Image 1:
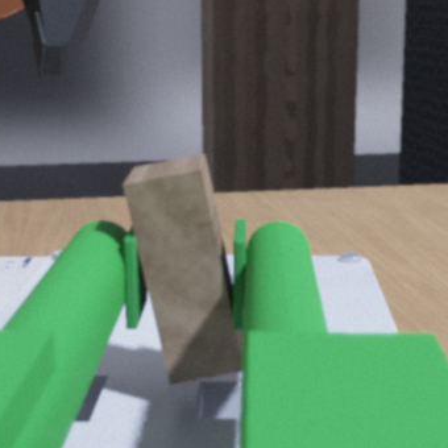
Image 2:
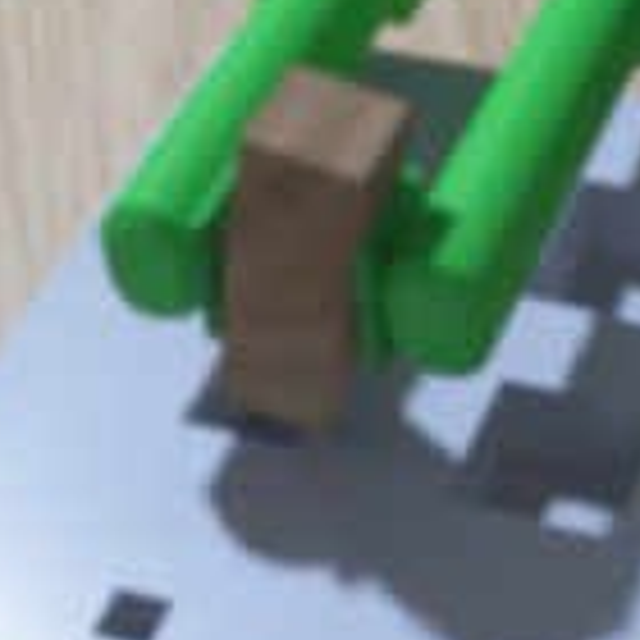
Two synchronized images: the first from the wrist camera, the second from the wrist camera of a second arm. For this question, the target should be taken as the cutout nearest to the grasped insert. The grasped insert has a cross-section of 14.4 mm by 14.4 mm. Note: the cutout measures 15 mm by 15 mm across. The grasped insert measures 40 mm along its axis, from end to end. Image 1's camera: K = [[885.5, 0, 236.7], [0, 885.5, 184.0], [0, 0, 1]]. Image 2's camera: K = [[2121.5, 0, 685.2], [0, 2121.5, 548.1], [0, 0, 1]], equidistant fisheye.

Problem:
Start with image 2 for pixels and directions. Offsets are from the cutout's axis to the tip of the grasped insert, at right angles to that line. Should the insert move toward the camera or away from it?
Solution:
away

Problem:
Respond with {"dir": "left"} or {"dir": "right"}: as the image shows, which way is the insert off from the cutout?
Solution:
{"dir": "right"}

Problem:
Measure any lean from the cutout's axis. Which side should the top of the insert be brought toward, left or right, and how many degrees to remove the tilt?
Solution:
Left, 11°

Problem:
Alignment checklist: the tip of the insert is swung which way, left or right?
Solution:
left

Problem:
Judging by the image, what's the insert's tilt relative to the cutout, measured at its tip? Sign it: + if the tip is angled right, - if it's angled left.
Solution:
-11°

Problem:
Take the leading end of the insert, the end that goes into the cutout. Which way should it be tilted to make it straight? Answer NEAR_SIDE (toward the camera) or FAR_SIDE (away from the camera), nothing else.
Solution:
NEAR_SIDE

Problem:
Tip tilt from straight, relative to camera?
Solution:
5° away from the camera.

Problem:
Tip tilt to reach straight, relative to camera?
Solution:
5° toward the camera.
